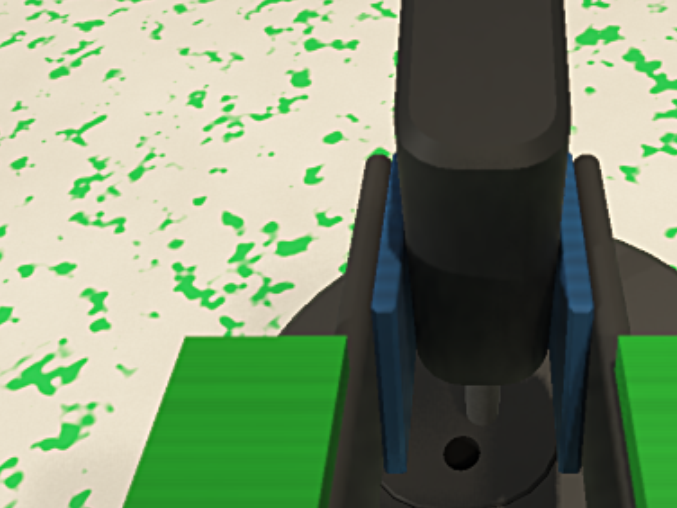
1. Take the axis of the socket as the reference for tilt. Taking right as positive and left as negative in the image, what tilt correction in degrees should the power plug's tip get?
7.3°

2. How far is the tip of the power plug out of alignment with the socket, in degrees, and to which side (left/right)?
7.3 degrees, left

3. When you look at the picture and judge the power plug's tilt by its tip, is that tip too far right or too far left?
The tip is too far left.

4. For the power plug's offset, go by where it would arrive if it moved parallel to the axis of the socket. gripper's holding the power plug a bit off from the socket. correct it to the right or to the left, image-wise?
to the left

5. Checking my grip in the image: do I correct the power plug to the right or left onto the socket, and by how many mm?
Left, 4.3 mm
